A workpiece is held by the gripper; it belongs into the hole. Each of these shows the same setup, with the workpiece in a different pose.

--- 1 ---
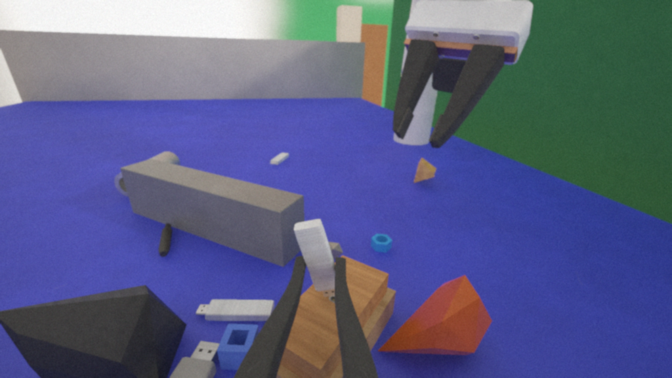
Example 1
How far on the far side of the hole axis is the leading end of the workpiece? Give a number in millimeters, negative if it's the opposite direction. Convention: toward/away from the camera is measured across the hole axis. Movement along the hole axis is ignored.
2
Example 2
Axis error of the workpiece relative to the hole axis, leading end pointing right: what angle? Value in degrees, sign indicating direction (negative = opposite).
14
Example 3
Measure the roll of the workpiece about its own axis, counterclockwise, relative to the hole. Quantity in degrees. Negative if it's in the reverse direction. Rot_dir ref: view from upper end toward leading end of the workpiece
31
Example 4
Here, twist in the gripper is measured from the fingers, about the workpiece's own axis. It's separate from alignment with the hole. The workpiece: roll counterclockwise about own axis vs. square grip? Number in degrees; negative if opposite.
1
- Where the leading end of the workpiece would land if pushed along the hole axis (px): x=331, y=297
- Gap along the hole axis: 2 mm

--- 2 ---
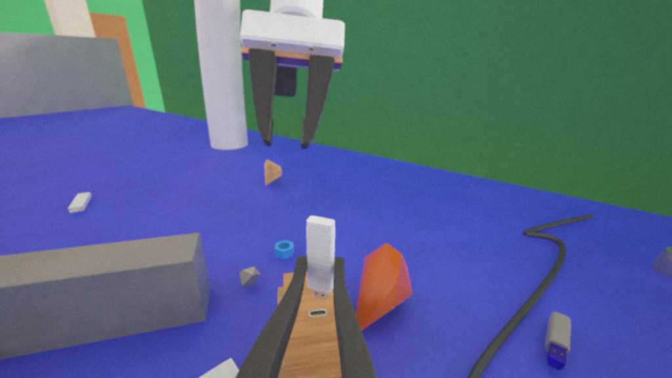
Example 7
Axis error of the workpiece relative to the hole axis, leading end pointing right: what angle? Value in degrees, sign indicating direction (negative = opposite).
0
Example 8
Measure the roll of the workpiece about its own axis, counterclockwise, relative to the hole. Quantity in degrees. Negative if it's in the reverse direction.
-29
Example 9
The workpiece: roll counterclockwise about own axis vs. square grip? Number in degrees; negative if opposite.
-18
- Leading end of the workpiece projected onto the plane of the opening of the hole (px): x=320, y=313
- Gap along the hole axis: 11 mm

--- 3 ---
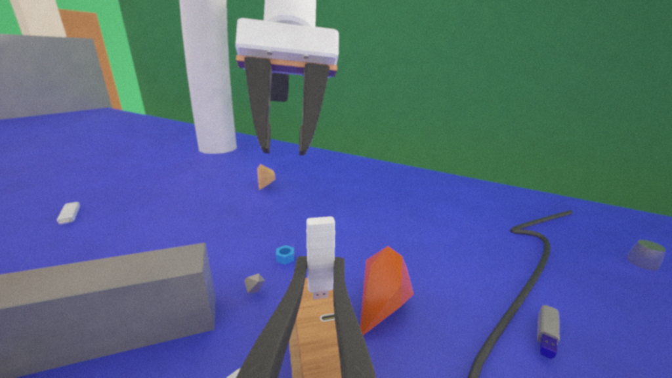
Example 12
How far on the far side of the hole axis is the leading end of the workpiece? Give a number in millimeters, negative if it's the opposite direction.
-4
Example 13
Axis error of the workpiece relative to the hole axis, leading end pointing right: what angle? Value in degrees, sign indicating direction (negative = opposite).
0
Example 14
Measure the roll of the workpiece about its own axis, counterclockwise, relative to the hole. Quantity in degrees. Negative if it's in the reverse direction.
-2
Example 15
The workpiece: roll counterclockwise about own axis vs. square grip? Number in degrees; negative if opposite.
12
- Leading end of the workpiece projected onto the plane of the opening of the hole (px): x=320, y=323
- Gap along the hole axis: 19 mm

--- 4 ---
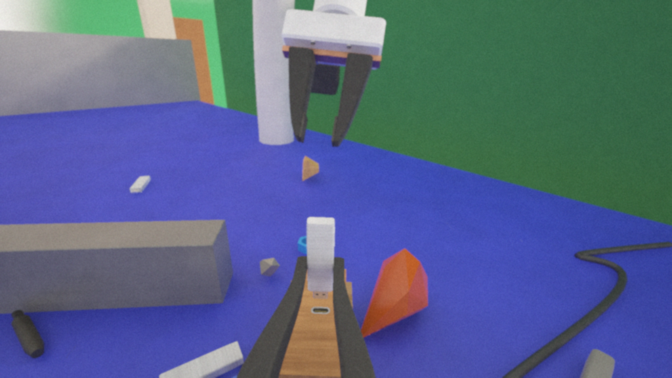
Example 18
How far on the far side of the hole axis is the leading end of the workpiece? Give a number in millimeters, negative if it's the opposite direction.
0
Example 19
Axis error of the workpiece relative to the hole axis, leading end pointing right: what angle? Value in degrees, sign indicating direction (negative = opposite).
0
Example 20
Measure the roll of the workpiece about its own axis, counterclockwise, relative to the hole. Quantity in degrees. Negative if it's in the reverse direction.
0
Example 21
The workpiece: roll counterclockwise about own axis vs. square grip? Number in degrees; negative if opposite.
0
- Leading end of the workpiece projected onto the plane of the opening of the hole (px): x=320, y=310
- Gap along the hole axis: 9 mm

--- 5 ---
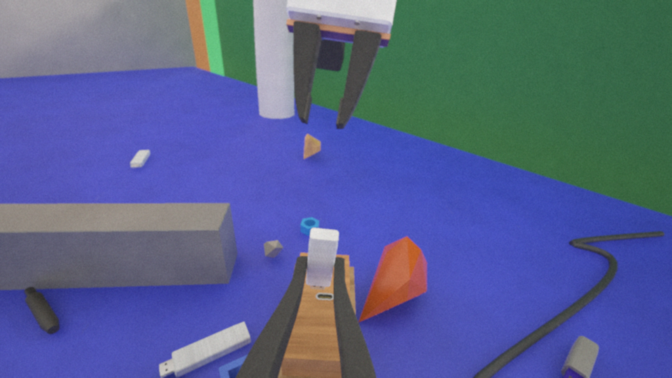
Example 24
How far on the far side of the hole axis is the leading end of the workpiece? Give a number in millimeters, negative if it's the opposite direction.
0
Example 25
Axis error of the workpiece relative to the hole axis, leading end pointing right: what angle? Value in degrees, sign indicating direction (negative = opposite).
-3
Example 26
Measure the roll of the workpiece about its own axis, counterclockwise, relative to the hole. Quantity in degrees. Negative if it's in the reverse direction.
0
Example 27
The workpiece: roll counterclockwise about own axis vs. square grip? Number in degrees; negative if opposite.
-1
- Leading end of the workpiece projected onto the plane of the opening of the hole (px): x=317, y=296
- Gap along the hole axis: 8 mm
